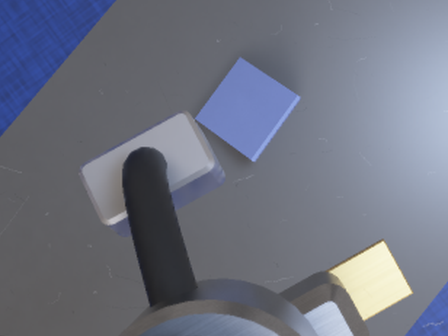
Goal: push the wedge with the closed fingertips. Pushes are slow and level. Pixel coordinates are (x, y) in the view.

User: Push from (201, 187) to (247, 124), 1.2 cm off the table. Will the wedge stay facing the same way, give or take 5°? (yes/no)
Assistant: yes
